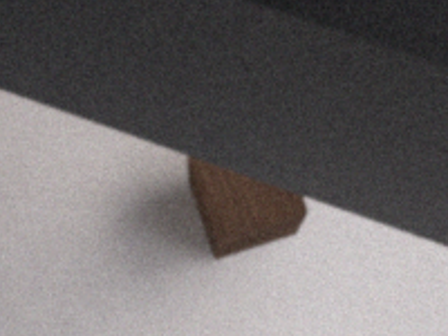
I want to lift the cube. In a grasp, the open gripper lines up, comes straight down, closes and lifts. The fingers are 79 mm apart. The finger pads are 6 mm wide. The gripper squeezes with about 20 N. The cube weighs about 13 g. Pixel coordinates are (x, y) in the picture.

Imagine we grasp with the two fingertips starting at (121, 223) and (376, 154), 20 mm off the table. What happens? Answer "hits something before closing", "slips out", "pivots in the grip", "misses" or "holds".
holds
